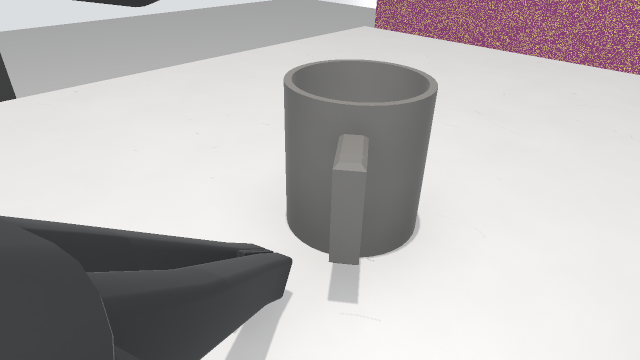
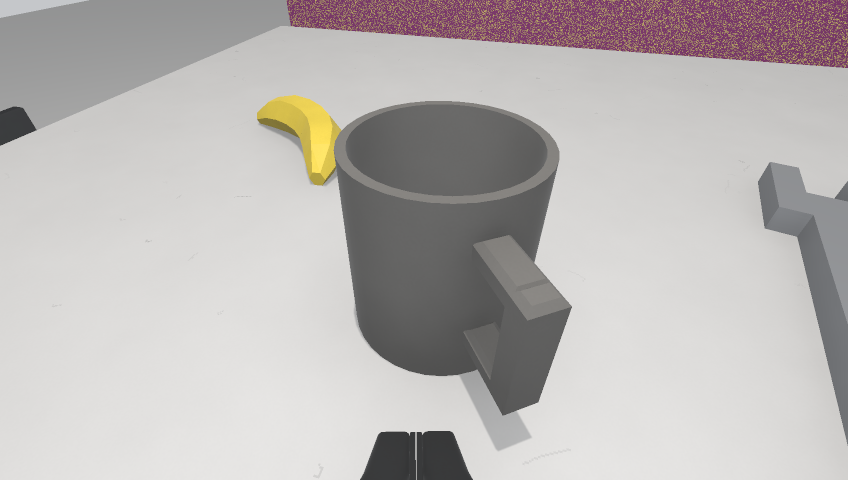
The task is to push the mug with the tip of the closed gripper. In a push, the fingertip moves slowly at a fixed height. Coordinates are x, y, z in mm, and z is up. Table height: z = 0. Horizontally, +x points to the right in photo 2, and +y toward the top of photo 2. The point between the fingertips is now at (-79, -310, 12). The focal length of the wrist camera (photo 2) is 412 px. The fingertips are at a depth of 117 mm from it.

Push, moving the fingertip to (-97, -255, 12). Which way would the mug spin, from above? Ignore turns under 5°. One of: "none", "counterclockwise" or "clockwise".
clockwise

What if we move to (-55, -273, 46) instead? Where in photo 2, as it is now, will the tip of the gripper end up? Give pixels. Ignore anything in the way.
(497, 281)

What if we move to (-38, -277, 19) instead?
(541, 346)

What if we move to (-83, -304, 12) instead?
(403, 438)

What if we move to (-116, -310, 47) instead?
(255, 393)
